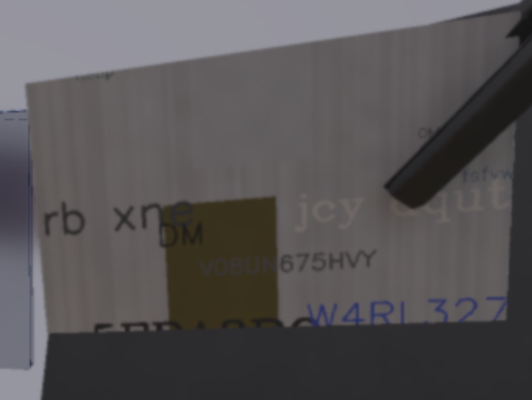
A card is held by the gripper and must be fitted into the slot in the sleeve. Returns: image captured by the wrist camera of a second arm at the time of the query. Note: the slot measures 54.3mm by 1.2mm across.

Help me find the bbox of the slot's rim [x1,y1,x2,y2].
[29, 123, 32, 356]

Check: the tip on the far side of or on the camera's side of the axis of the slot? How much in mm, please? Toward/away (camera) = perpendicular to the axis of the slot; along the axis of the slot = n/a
Camera's side, 4.5 mm

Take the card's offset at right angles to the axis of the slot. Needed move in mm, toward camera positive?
-4.5 mm

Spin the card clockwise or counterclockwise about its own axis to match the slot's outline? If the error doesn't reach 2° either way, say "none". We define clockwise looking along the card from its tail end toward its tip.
Clockwise

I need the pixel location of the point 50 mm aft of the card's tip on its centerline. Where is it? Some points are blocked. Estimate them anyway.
(289, 191)

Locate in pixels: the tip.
(36, 212)

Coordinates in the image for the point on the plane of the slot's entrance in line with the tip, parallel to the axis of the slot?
(26, 212)

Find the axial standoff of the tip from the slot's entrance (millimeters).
2.2 mm

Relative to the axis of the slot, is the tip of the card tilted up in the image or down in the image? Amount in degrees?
Down, 4.1°

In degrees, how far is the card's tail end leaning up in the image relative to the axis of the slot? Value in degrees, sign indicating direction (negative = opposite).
4.1

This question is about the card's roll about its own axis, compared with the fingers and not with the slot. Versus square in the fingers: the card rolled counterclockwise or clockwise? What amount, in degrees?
Clockwise, 16.1°

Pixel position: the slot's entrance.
(30, 243)
